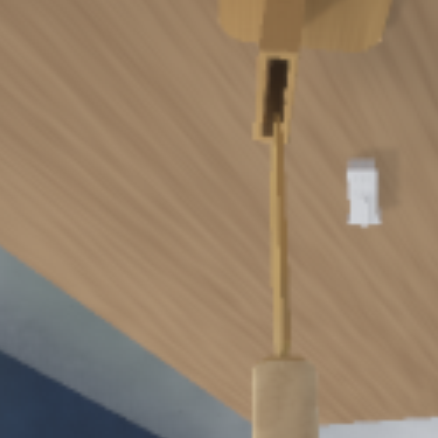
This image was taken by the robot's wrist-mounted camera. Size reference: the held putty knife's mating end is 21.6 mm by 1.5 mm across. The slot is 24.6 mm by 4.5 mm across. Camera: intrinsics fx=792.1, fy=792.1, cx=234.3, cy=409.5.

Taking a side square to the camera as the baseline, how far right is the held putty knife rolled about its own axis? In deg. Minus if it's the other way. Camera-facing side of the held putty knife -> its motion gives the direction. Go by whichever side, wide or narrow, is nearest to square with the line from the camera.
5
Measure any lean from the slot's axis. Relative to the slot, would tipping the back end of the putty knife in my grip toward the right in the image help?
No
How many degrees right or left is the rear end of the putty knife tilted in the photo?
7° right.
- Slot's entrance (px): (274, 101)
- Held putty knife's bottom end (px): (274, 135)
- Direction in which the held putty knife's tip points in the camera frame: [-0.01, -0.94, 0.34]
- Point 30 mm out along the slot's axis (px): (261, 217)
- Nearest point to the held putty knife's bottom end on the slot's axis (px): (270, 136)
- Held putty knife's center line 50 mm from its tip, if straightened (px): (250, 345)
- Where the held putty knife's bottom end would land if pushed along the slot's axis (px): (278, 100)
